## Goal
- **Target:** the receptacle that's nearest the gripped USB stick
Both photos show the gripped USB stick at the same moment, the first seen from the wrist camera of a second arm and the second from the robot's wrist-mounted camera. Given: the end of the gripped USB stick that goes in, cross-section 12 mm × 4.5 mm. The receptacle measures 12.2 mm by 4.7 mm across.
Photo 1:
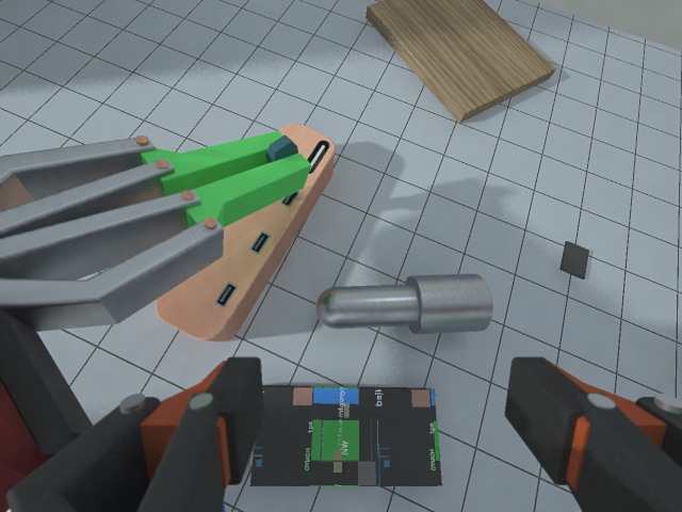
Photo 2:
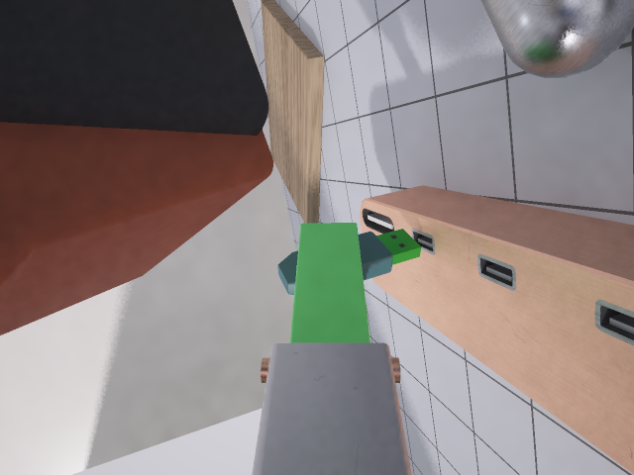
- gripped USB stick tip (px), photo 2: (411, 242)
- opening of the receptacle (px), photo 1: (290, 196)
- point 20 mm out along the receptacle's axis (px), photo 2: (370, 255)
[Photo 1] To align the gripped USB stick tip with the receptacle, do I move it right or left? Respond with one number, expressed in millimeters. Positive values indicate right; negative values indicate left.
-1
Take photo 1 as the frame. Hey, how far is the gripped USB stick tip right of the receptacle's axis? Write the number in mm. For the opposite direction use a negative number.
1
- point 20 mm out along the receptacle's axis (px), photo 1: (286, 179)
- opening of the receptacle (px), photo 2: (422, 241)
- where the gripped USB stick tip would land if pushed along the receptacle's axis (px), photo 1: (291, 194)
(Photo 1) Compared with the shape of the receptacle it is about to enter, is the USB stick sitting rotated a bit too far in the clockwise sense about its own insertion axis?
Yes
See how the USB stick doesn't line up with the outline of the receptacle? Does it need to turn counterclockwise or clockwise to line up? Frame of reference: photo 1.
counterclockwise
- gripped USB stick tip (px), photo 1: (291, 191)
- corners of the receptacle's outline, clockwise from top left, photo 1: (291, 188), (297, 191), (288, 205), (282, 202)
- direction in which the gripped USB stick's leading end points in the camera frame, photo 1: [-0.05, 0.30, 0.95]
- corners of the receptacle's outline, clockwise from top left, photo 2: (413, 231), (432, 238), (433, 251), (414, 243)
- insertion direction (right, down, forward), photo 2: [0.94, -0.24, 0.25]
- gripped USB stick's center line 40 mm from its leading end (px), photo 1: (282, 152)
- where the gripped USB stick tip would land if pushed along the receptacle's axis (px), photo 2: (419, 240)
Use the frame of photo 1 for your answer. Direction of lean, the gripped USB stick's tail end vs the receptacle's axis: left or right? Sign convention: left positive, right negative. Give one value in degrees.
1
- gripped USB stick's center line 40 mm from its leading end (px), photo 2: (304, 272)
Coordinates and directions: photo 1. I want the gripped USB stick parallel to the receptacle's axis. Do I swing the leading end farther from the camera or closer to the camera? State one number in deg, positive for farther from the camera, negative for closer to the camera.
-2
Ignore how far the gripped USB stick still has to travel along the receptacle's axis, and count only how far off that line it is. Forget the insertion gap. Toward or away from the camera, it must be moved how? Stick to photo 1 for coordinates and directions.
Toward the camera
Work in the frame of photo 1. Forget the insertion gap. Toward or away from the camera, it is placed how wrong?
Too far away from the camera
